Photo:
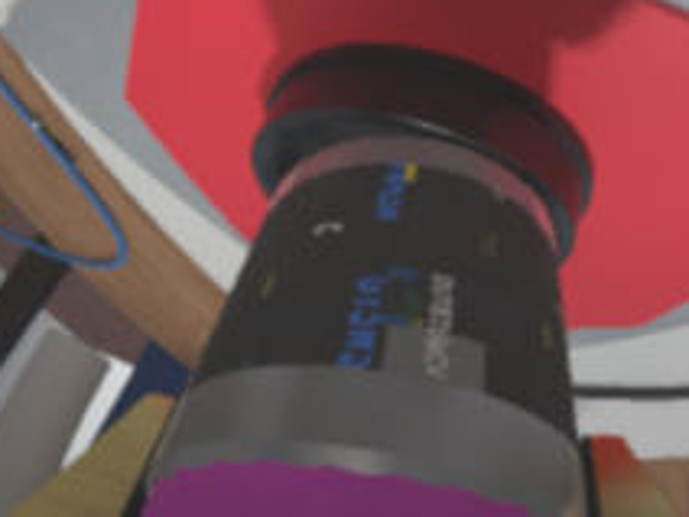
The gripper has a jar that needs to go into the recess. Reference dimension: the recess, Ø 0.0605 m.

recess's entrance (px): (405, 216)
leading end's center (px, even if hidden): (410, 243)
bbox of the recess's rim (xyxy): [270, 128, 549, 282]
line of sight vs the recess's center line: 62°
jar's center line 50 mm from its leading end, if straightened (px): (322, 479)
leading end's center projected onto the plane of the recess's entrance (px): (426, 197)
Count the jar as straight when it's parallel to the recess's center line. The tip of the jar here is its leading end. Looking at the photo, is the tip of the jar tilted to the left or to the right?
To the left.
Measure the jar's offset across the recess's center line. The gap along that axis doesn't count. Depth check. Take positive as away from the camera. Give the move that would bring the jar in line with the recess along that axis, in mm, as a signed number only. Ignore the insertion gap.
+11.1
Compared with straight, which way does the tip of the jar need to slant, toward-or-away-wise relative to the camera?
Toward the camera
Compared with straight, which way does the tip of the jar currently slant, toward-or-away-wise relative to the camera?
Away from the camera
